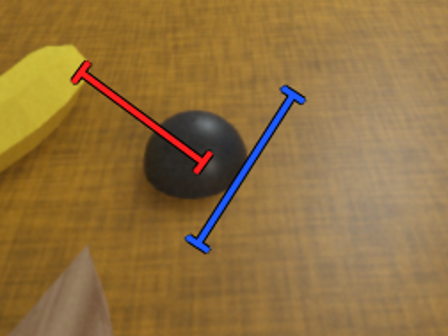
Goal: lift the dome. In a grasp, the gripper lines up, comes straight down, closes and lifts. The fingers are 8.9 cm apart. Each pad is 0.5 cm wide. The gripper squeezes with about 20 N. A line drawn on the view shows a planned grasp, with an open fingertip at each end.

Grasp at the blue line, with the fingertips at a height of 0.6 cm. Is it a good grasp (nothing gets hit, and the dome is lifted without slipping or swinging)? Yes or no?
No
